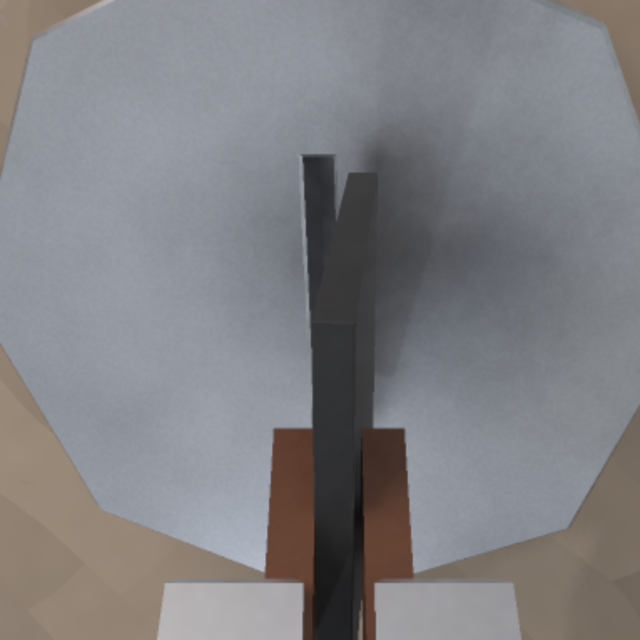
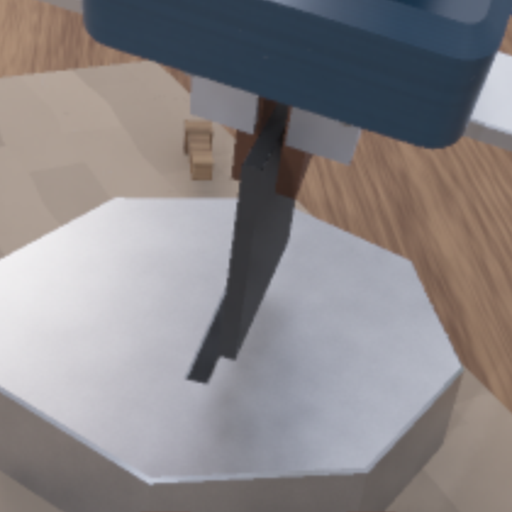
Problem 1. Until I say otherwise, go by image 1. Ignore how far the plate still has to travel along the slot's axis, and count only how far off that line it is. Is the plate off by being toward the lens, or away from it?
Toward the lens, 2.5 mm.
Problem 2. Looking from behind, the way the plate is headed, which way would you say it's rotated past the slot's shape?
Clockwise.
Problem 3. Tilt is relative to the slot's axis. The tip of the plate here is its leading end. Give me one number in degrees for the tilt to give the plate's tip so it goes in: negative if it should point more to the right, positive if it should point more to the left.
-2°
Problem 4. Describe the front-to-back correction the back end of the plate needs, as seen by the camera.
Leaning toward the camera
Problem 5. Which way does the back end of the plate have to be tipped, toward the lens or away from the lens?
Toward the lens
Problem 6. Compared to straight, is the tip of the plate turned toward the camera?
Yes
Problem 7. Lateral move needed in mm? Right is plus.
-7.7 mm
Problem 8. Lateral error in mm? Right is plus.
7.7 mm
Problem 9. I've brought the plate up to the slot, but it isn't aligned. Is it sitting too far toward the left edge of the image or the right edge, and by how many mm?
The right edge, 7.7 mm
